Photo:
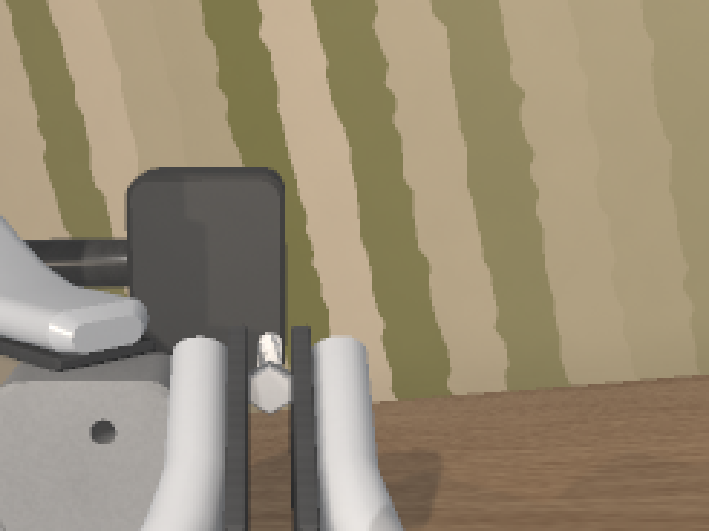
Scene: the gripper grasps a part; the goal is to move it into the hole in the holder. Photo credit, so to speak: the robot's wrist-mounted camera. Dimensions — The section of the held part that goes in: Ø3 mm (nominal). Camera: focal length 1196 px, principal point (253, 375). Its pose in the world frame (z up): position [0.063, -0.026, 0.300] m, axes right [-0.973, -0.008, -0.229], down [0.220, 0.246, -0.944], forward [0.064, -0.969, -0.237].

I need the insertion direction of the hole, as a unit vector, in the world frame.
[0.00, -1.00, 0.01]

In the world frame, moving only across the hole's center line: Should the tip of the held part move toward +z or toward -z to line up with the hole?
-z

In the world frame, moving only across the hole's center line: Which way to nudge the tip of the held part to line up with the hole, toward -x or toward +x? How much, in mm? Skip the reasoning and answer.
25.1 mm +x

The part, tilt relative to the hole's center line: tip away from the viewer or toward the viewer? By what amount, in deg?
0°

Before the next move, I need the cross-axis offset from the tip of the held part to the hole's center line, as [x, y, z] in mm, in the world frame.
[25.1, -0.1, -9.2]

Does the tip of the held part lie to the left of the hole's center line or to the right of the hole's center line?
Right

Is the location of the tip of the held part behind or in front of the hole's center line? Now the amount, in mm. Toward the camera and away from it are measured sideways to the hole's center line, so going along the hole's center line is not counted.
19.6 mm in front

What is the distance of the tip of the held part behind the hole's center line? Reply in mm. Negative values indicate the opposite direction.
-19.6
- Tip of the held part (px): (270, 344)
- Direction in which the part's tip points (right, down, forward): [0.02, -0.25, 0.97]
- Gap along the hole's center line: 10.6 mm
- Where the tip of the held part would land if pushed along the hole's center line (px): (269, 325)
